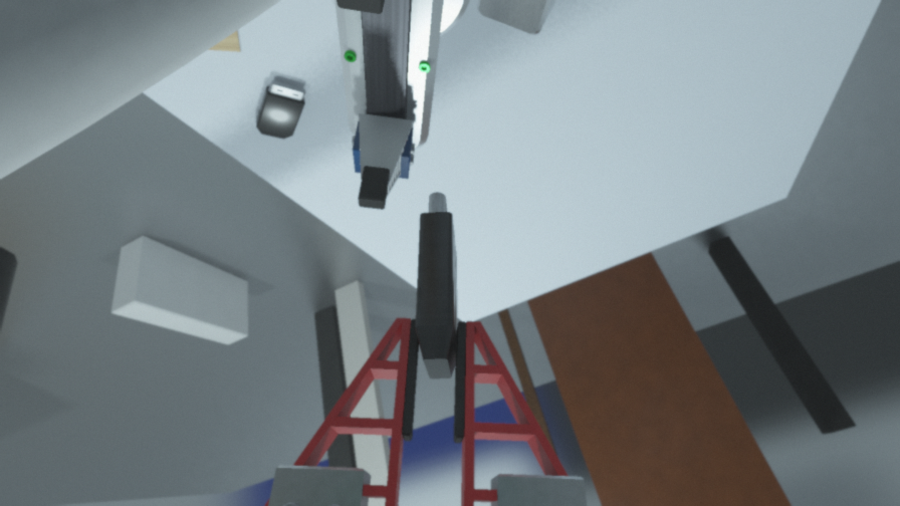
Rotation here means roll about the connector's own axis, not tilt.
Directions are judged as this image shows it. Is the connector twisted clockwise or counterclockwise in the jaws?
Counterclockwise

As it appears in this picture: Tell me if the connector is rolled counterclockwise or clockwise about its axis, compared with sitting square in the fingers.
Counterclockwise
